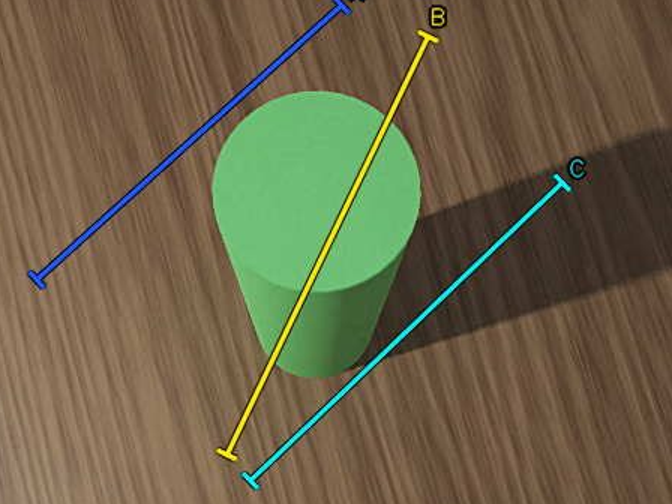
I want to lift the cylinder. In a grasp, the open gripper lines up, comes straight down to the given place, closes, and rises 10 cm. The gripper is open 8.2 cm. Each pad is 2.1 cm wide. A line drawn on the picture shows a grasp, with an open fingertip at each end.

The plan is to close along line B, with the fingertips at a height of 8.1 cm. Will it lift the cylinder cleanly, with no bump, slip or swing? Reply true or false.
true
